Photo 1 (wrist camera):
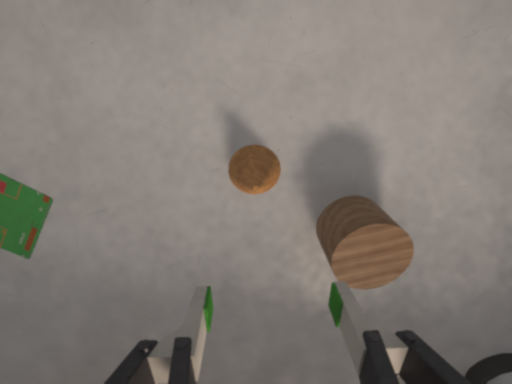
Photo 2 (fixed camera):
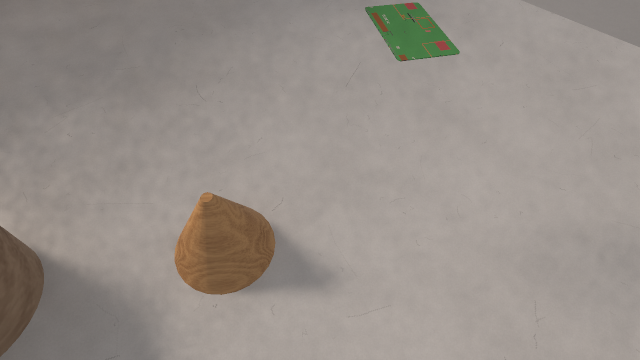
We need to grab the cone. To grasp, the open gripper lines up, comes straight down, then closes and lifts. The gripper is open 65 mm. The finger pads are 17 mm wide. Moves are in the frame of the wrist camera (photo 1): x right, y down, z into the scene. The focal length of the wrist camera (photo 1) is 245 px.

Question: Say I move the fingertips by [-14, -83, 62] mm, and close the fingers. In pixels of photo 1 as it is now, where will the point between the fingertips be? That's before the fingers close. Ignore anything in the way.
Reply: [249, 160]

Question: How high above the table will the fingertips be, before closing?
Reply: 24 mm

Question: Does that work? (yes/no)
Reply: no

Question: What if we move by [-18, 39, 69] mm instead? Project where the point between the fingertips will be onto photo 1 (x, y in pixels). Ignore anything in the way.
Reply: [244, 307]

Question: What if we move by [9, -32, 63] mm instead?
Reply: [277, 223]

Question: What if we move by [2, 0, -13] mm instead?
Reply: [277, 306]

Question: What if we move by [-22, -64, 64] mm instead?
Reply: [239, 183]
